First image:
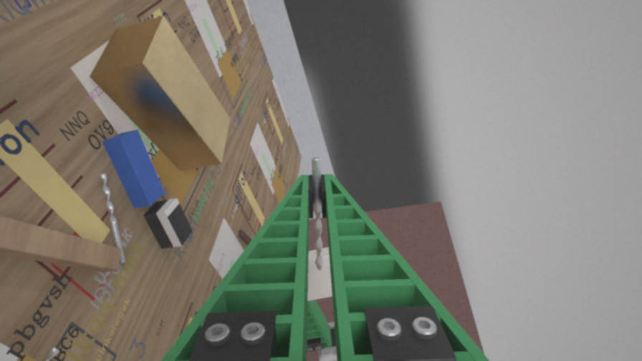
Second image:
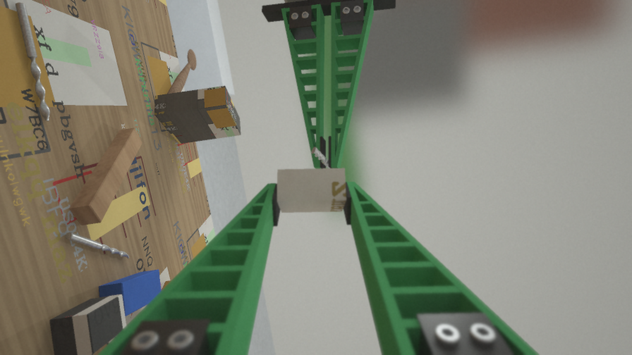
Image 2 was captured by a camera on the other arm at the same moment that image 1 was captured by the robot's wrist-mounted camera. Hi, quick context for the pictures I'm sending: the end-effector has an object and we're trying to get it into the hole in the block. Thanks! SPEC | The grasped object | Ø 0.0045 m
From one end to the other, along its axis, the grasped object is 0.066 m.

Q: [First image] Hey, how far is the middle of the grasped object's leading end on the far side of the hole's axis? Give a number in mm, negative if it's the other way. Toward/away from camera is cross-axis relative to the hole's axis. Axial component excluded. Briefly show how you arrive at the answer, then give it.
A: The first image: leading end at [319, 268], hole at [316, 252]
The second image: leading end at [313, 150], hole at [307, 201]
Let g be the gap along the axis, d the offset away from the first image's camera, and s the offset to the right in the first image
s ≈ -1.0 mm
In the first image it looks -8.9 mm out along the axis: 0.94 g + 0.35 d = -8.9
In the second image it looks -30.4 mm out along the axis: 0.24 g + 0.95 d + 0.19 s = -30.4
Solving: g = 2.6 mm, d = -32.5 mm
Answer: -32.5

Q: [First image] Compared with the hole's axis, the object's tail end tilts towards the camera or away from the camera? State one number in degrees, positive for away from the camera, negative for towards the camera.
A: -12
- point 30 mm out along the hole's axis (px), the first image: [306, 209]
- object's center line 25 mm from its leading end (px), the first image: [318, 229]
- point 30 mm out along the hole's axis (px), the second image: [308, 212]
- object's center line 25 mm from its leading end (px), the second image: [321, 157]
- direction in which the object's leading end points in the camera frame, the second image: [-0.20, -0.11, -0.97]
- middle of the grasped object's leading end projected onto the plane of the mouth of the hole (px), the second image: [313, 148]
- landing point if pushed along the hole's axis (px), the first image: [320, 272]
